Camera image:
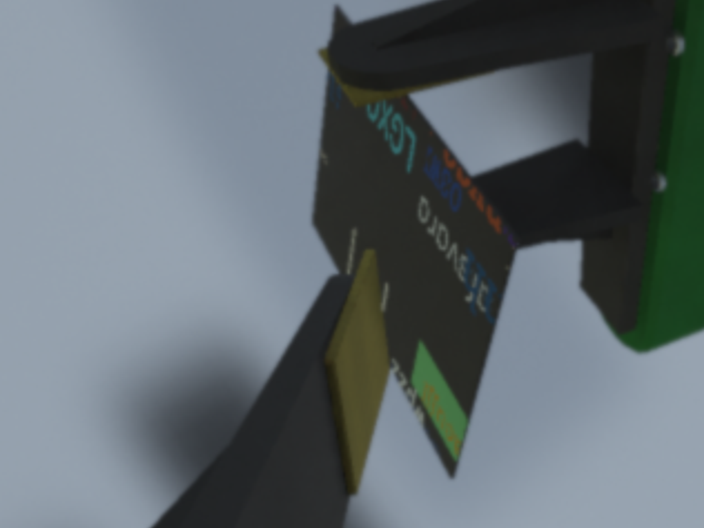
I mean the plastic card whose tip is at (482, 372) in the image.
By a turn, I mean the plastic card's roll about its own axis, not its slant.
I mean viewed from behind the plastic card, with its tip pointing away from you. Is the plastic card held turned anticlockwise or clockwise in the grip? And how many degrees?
anticlockwise, 15.1°
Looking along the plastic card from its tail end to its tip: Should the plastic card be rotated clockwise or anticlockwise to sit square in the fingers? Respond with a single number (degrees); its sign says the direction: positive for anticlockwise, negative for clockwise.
-15.1
